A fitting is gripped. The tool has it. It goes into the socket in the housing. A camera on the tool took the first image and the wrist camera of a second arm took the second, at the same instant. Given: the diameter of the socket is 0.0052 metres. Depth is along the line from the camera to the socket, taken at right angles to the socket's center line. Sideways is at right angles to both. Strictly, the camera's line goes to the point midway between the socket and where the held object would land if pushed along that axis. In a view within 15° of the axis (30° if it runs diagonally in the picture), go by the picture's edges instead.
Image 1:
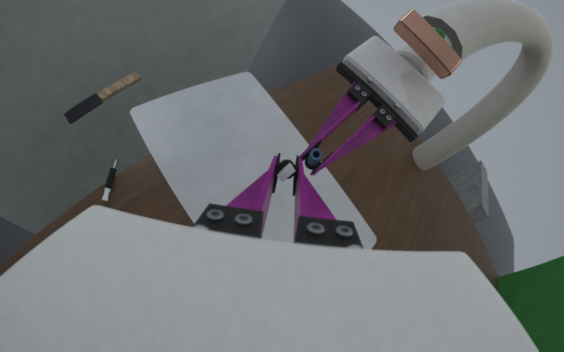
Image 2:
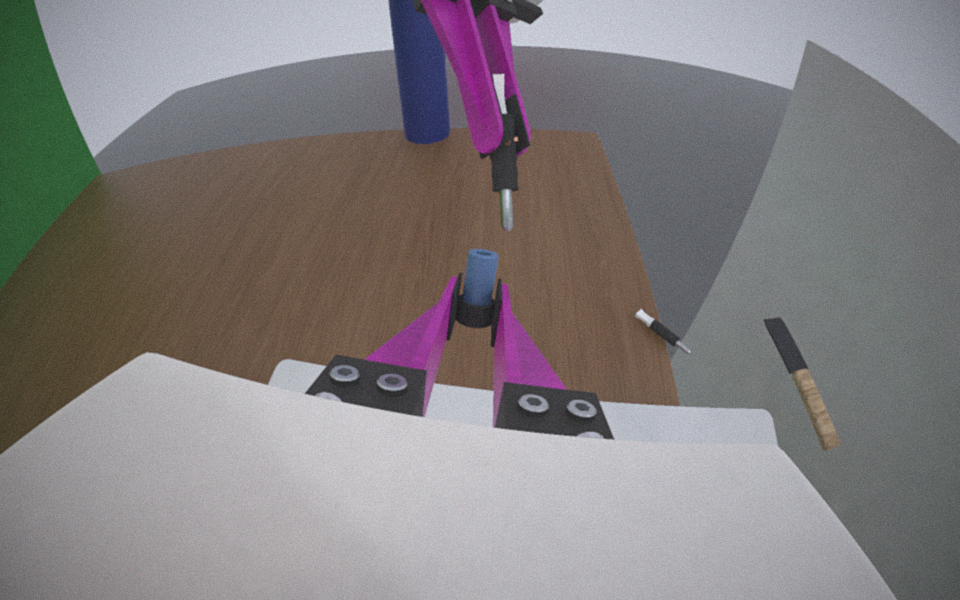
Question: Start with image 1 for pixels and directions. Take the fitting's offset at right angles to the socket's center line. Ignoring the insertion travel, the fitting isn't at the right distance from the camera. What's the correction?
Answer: Move it farther from the camera.
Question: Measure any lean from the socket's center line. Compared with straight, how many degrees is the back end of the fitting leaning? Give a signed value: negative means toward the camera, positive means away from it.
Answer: -18°
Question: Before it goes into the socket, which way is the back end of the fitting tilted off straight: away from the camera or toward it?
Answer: The back end is tilted 18° toward the camera.
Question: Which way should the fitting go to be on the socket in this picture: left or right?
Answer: right
